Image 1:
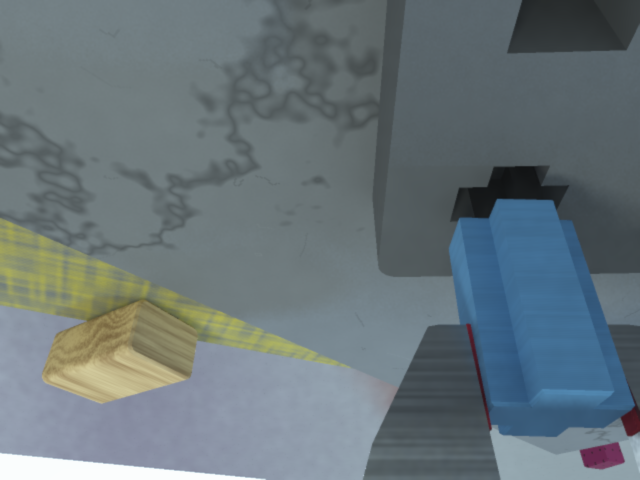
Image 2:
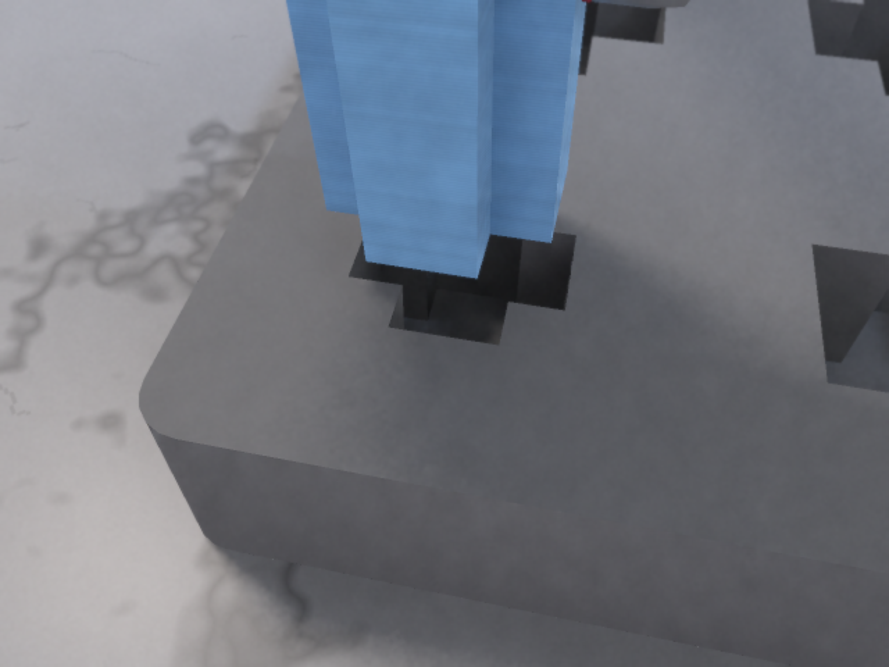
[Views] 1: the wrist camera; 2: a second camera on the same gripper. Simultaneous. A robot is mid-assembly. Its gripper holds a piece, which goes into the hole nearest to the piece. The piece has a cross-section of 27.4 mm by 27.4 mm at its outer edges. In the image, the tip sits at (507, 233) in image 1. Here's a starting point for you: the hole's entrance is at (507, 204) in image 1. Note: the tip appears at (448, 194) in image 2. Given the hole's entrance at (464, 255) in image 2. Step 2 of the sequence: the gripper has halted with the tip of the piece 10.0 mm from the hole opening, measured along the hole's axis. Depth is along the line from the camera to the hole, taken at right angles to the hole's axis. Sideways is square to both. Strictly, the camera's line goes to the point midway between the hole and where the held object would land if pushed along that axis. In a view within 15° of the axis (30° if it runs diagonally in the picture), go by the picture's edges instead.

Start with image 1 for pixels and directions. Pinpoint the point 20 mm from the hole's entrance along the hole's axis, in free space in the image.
(525, 265)

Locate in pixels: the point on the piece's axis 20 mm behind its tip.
(523, 301)

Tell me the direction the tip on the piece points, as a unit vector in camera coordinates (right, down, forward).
[0.03, -0.80, 0.60]

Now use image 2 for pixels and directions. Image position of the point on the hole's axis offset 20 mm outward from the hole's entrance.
(468, 131)

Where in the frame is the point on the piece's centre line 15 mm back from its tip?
(445, 90)

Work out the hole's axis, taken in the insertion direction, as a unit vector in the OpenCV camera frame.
[0.00, 0.64, 0.77]

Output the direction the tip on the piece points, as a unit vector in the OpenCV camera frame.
[0.03, 0.63, 0.78]

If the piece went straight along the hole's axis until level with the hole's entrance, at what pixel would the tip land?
(448, 251)

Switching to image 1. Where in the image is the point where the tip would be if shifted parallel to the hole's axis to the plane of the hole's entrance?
(498, 203)

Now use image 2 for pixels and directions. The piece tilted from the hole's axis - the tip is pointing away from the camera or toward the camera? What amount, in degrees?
1 degree away

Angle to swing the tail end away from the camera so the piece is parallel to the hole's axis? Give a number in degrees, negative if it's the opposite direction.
1

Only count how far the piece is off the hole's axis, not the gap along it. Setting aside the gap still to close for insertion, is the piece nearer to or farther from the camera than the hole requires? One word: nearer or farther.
farther

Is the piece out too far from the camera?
Yes

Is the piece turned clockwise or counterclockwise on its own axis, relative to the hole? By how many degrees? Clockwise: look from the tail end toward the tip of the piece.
2 degrees clockwise

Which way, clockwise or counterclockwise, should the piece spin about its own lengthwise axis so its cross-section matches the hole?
counterclockwise

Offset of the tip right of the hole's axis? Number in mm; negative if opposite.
-2.2

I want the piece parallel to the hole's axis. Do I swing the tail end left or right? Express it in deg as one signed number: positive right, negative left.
2

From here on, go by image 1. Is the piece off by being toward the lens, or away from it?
Toward the lens, 1.1 mm.

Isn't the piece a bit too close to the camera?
Yes

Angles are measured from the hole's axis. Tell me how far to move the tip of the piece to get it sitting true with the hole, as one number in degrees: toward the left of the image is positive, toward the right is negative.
2°

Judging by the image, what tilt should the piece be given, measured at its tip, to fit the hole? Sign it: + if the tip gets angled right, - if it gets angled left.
-2°
